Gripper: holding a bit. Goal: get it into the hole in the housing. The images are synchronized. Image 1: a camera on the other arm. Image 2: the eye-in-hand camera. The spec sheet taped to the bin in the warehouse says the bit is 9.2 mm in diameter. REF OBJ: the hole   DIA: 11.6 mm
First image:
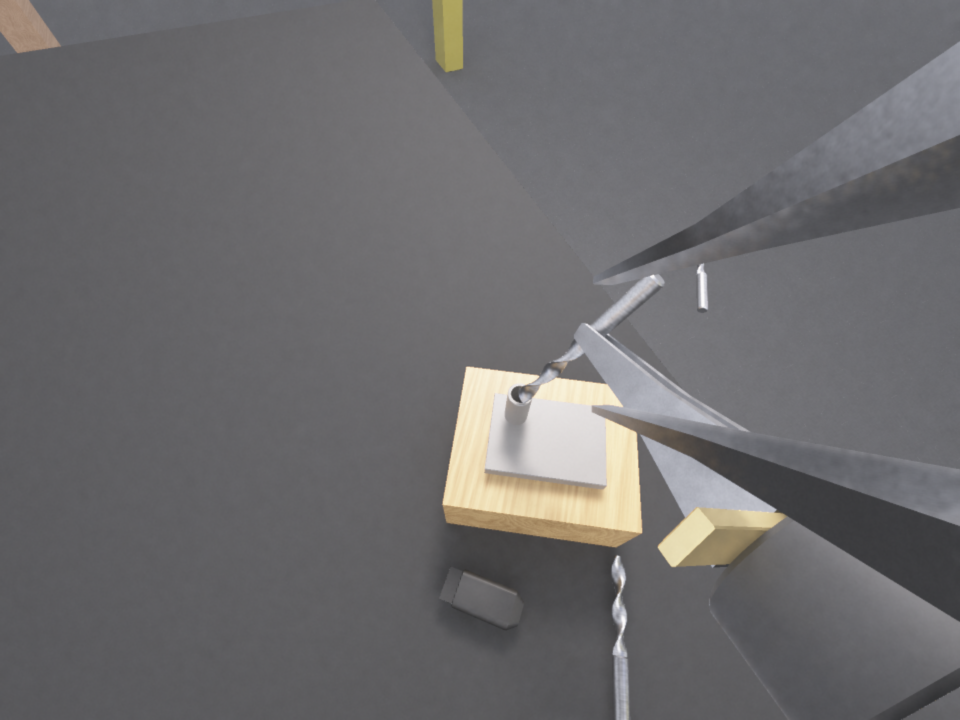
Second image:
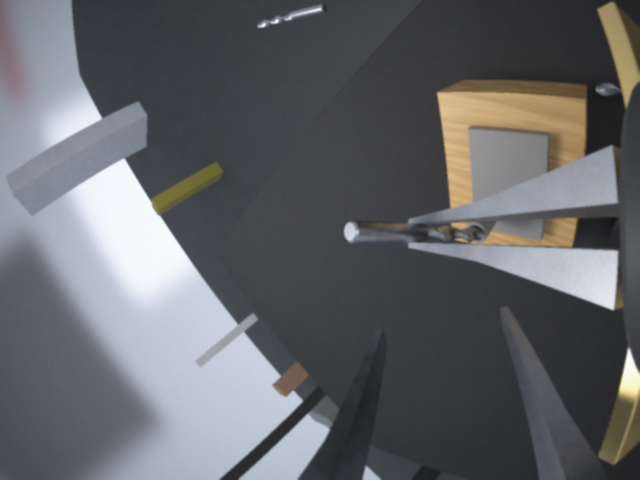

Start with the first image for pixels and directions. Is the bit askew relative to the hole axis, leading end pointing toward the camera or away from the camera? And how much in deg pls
toward, 19°
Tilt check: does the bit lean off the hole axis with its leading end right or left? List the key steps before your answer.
Leading end at (521, 396)
50 mm back along its center line: (579, 345)
If it were straight, that would be at (532, 350)
The difference has a component of 47.0 px right
At about 2.02 px/mm, that's 47.0 / 2.02 = 23.3 mm
Its tail end leans asin(23.3 / 50) = 28° that way, so its leading end points left
Answer: left
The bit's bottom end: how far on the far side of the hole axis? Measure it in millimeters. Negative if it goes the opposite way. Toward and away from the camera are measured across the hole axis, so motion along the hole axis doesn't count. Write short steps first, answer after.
The first image: leading end at (521, 396), hole at (520, 394)
The second image: leading end at (479, 235), hole at (476, 233)
Let g be the gap along the axis, d the offset away from the first image's camera, and s the offset to the right in the first image
s ≈ 1.2 mm
In the first image it looks -1.2 mm out along the axis: 0.47 g + 0.88 d = -1.2
In the second image it looks 2.4 mm across the axis (right is positive): -0.92 d - 0.38 s = 2.4
Solving: g = 3.3 mm, d = -3.1 mm
Answer: -3.1
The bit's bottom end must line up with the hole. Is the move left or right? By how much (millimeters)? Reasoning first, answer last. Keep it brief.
Leading end at (521, 396), hole at (520, 394)
Gap along the axis ≈ 3.3 mm
Pushed straight in, it lands at (521, 399)
Its miss has a component of 2.1 px right
Scale that way ≈ 1.7 px/mm
Offset = 2.1 / 1.7 = 1.2 mm
Answer: left, 1.2 mm
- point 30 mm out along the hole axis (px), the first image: (525, 368)
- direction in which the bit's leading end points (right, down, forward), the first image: [-0.54, 0.57, 0.62]
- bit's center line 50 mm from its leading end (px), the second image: (429, 233)
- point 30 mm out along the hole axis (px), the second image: (457, 260)
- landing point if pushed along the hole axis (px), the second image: (480, 232)
